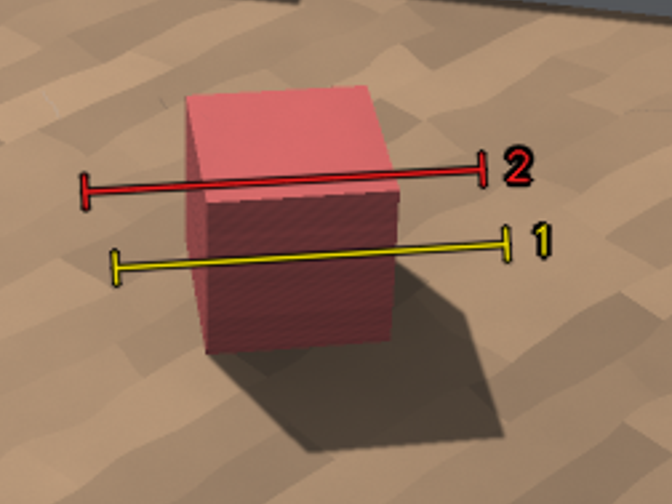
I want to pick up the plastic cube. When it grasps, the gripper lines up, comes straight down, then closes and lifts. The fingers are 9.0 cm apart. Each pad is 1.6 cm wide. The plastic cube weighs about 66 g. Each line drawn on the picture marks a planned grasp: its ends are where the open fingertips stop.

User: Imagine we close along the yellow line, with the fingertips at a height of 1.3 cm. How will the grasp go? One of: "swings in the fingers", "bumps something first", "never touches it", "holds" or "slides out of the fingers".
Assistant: holds
